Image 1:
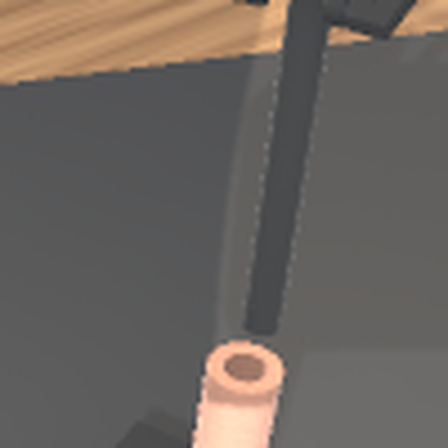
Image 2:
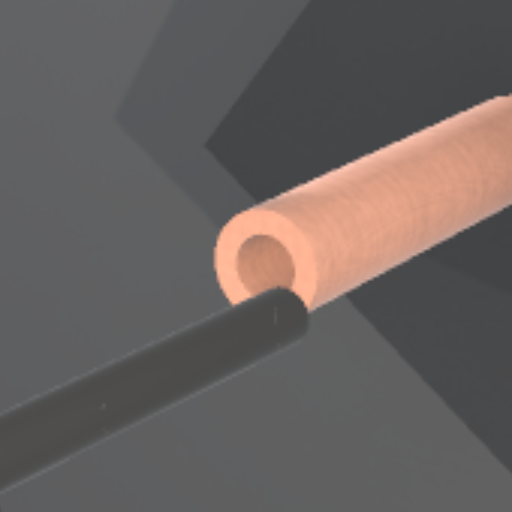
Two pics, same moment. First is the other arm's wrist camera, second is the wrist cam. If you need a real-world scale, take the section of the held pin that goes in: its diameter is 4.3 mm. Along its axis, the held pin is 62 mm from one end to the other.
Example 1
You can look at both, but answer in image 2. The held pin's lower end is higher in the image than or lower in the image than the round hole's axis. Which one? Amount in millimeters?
lower, 3.6 mm
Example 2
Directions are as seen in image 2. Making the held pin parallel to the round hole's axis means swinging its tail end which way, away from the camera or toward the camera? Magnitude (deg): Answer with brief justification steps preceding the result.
If it were straight, the held pin would be seen about 37° from end-on
It's seen about 36° from end-on
Its tail end leans 37 - 36 = 1° toward the camera, so its tip points away from the camera
Answer: away, 1 degree
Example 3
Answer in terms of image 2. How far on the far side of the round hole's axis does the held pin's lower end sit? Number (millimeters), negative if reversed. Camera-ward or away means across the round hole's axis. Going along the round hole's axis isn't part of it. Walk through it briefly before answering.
Image 2: tip at (282, 316), round hole at (265, 267)
Image 1: tip at (261, 324), round hole at (245, 367)
Let g be the gap along the axis, d the offset away from image 2's camera, and s the offset downward in image 2
s ≈ 3.6 mm
In image 2 it looks 0.4 mm out along the axis: 0.6 g + 0.8 d - 0.02 s = 0.4
In image 1 it looks 5.0 mm out along the axis: 0.76 g - 0.4 d + 0.51 s = 5.0
Solving: g = 3.2 mm, d = -1.8 mm
Answer: -1.8
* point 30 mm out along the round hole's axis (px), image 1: (290, 135)
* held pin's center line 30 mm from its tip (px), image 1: (298, 85)
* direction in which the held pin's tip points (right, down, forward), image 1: [-0.01, 0.71, 0.70]
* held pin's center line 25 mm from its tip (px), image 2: (60, 423)
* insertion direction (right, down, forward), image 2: [0.68, -0.35, 0.65]
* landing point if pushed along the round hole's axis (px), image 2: (307, 303)
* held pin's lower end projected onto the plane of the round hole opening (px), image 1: (256, 346)
